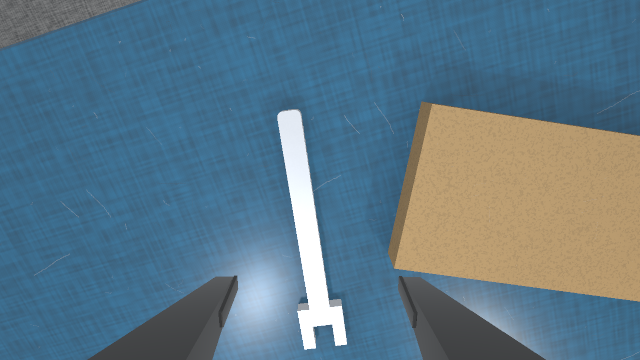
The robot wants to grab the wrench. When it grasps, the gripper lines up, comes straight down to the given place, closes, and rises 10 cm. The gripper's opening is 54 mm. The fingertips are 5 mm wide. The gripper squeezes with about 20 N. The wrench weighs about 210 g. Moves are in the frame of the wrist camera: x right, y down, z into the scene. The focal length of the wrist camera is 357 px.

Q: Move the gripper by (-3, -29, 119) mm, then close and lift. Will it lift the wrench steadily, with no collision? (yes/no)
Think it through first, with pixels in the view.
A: Open fingertips: (273, 187) and (354, 187)
Their height above the table: 6 mm
Way in: clear.
The fingers overlap it by 3 mm from their tips.
Width at the pads: 14 mm
Once gripped, the pads press on it head-on.
Weight: about 210 g
Center of mass: (310, 248), 46 mm horizontally from the middle of where it's gripped
The pads can hold that.
Answer: yes

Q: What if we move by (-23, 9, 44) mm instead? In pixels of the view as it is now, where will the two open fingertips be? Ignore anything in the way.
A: (211, 275) and (328, 275)

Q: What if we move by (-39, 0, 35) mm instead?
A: (165, 259) and (290, 259)

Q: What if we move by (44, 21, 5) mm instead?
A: (367, 337) and (521, 337)

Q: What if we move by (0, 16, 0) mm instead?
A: (237, 329) and (398, 329)
